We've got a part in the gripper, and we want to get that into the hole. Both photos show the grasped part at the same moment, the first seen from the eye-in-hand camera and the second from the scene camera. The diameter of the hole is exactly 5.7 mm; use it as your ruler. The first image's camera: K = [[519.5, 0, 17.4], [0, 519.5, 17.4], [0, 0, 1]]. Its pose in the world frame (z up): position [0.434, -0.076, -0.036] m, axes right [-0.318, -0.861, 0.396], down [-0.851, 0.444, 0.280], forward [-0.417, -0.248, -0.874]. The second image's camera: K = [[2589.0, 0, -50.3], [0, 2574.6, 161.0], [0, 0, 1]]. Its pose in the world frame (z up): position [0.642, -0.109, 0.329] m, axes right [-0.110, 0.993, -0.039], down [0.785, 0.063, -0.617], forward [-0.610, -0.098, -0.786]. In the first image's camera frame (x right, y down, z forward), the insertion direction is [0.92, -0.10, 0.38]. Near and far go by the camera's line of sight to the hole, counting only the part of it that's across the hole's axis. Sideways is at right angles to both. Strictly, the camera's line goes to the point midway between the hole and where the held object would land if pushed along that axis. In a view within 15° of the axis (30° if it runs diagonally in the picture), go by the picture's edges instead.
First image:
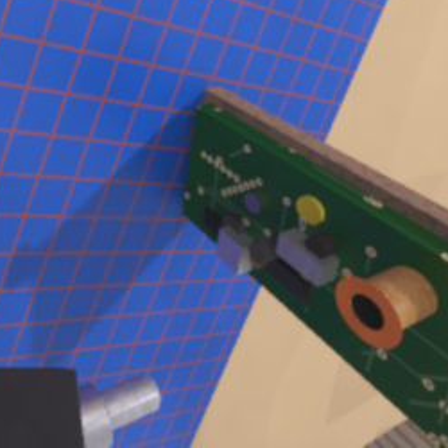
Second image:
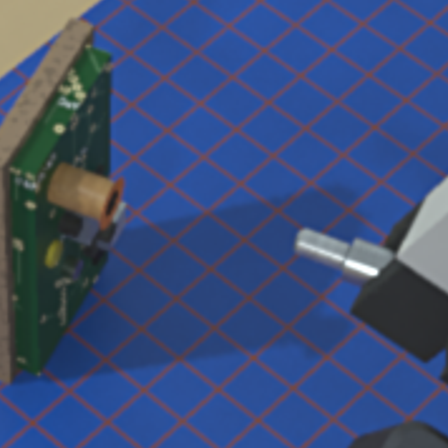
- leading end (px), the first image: x=153, y=389
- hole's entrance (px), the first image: x=367, y=311
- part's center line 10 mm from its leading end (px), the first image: x=104, y=411
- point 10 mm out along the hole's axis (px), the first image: x=326, y=331
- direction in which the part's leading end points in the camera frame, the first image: [0.93, -0.13, 0.34]
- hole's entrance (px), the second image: x=112, y=203
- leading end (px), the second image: x=297, y=239
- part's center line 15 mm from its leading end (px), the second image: x=368, y=266
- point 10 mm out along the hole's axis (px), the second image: x=158, y=220
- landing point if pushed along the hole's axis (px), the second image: x=146, y=182
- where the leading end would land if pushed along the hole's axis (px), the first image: x=288, y=327

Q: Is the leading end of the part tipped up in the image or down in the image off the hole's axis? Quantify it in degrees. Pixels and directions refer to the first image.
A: down, 1°

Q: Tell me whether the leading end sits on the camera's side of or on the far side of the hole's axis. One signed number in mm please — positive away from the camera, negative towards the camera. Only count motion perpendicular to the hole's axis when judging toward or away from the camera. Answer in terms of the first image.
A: 20.4

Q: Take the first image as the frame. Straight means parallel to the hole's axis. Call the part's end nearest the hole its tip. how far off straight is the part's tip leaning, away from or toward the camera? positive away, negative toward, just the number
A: -3°

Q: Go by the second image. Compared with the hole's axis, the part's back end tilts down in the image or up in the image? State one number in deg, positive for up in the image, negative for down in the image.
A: 0
